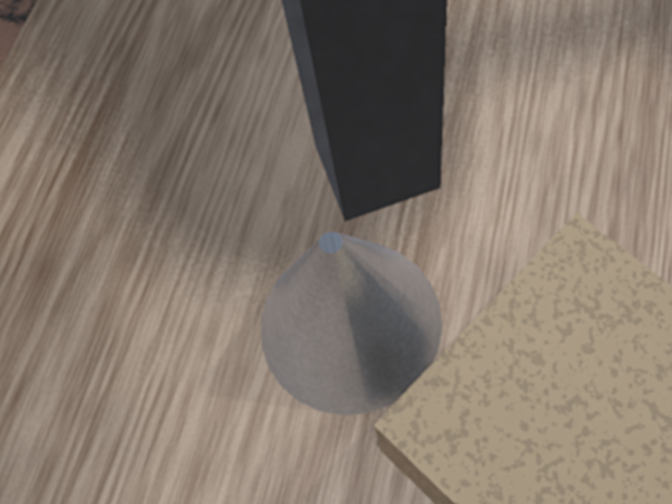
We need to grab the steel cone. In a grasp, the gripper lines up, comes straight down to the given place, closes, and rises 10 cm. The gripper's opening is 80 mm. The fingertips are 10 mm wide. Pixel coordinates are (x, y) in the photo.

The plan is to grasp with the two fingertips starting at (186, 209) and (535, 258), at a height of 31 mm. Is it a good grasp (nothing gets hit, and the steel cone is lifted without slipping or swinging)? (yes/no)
no
